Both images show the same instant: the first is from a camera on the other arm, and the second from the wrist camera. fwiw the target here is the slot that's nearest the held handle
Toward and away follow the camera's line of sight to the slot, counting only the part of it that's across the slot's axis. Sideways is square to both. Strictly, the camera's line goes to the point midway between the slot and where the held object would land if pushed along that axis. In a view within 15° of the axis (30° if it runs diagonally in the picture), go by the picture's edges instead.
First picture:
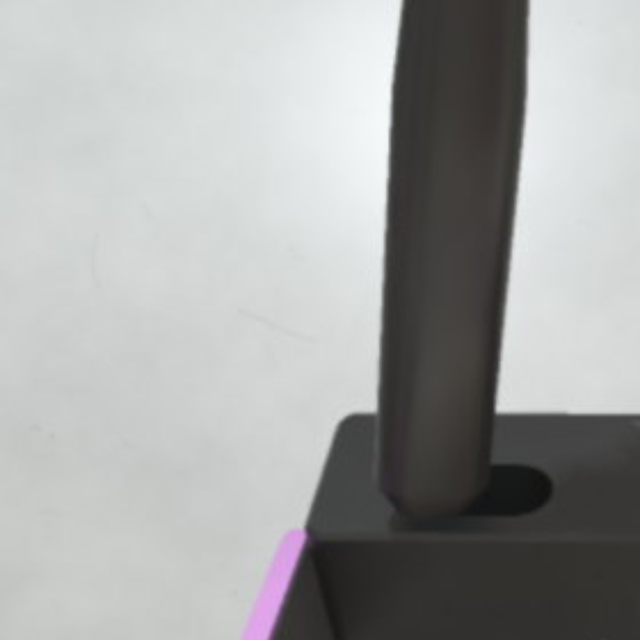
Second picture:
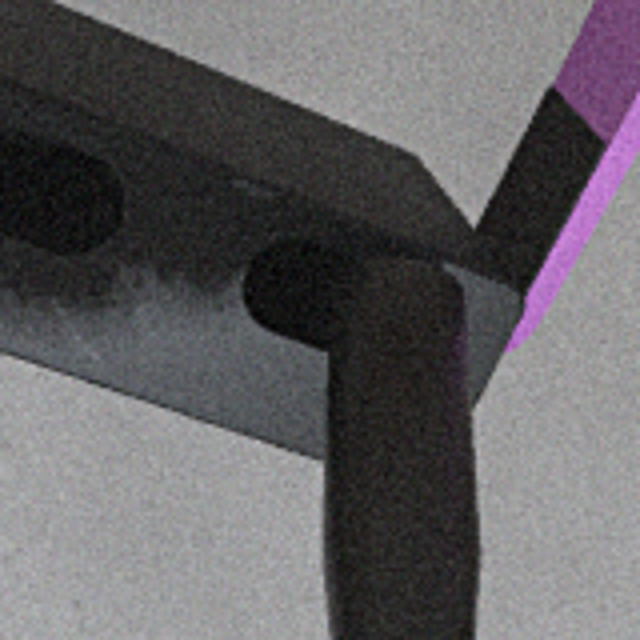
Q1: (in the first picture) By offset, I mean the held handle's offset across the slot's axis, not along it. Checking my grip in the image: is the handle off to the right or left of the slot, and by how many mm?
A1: Left, 7.8 mm
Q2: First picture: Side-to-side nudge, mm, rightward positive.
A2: 7.8 mm
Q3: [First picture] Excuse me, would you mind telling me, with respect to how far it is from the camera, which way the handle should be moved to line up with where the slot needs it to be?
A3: Farther from the camera
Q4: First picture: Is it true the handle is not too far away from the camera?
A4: Yes
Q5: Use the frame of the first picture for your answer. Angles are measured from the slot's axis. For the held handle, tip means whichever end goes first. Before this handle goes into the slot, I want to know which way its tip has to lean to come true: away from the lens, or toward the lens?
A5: Away from the lens
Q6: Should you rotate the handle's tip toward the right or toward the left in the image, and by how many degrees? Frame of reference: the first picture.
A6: Toward the right, 11°
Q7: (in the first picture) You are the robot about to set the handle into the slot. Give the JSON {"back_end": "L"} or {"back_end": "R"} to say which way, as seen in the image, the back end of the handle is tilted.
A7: {"back_end": "R"}
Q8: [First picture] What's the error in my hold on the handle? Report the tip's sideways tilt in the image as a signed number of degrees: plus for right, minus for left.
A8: -11°
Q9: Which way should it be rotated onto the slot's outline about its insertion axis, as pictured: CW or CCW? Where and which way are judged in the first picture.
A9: CW
